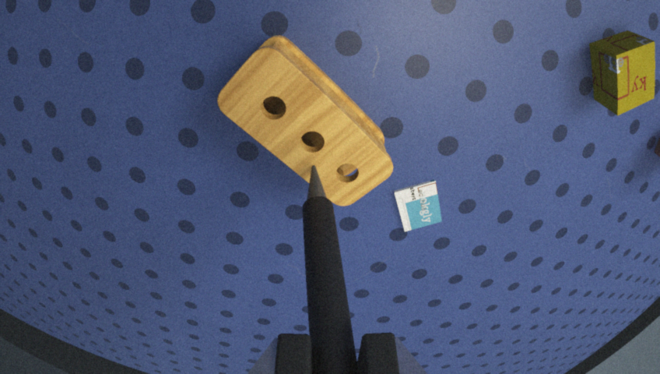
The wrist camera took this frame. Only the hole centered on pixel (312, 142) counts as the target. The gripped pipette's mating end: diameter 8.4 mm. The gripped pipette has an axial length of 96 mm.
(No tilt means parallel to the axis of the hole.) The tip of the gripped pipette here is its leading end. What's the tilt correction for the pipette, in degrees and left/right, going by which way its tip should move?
5° right
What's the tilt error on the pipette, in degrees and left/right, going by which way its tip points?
5° left
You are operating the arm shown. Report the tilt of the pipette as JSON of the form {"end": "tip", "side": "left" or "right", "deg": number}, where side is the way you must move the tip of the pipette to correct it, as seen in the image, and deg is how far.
{"end": "tip", "side": "right", "deg": 5}
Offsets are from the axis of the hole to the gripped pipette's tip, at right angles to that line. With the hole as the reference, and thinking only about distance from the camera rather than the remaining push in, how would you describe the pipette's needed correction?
Closer to the camera
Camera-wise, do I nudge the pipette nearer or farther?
nearer
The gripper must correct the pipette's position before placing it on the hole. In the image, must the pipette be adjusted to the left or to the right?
To the left
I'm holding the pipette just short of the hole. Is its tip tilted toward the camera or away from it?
Toward the camera.
